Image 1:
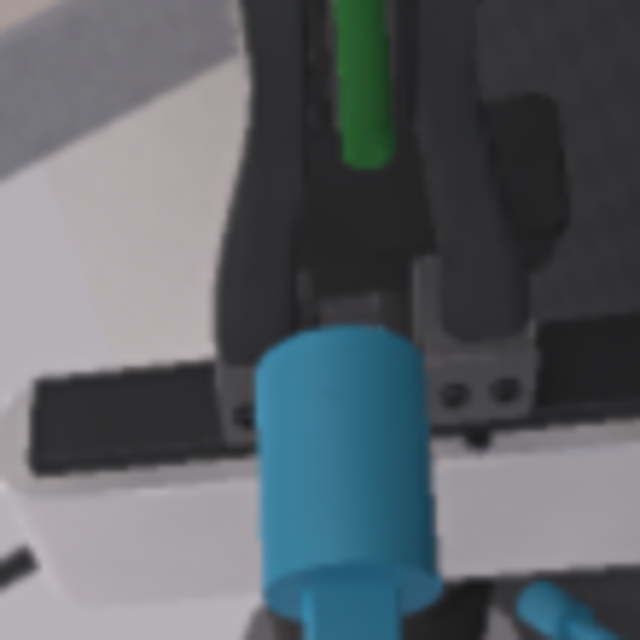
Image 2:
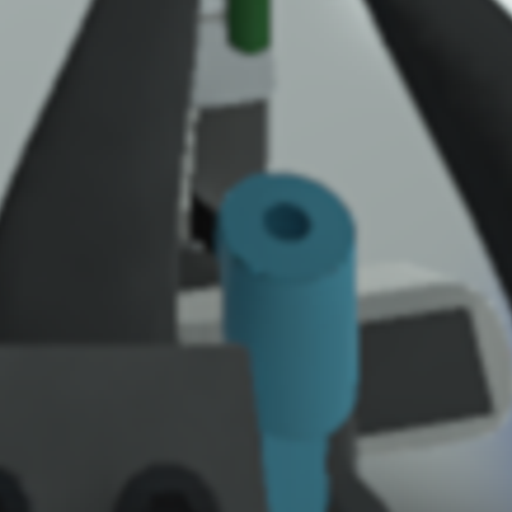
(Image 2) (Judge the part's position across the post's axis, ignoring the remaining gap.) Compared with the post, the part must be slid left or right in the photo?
Left
